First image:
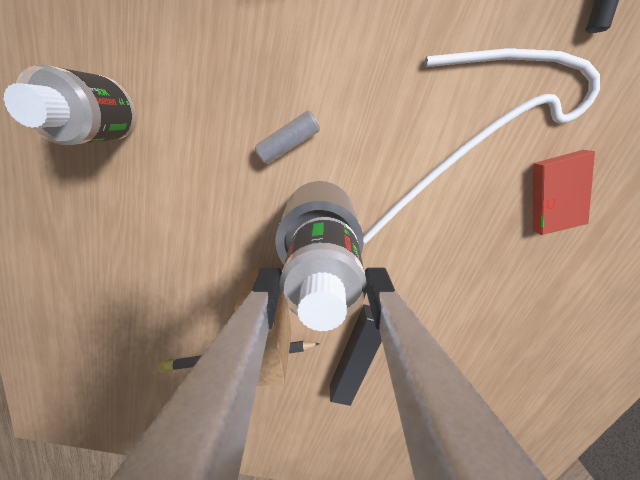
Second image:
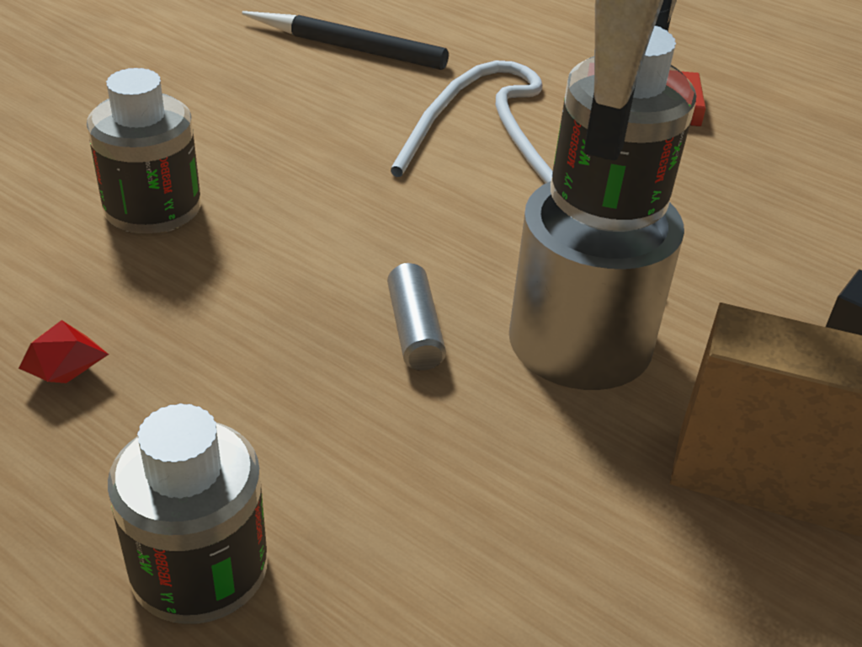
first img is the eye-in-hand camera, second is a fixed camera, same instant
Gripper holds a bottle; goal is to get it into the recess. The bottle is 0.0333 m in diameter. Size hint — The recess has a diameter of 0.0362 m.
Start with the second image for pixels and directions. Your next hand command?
Shift the bottle 0.25 cm towards the camera. Then slide it straight in.
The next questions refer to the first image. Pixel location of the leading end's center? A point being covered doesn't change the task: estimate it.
(324, 247)
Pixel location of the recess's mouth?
(319, 243)
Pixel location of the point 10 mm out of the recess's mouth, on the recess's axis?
(319, 252)
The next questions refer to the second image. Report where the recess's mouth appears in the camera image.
(604, 218)
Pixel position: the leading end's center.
(608, 198)
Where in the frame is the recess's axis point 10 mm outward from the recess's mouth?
(610, 189)
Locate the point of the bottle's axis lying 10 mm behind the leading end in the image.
(614, 169)
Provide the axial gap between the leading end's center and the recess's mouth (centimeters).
0.52 cm
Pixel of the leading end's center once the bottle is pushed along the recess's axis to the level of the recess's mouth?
(605, 213)
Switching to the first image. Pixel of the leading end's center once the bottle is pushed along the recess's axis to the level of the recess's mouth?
(324, 243)
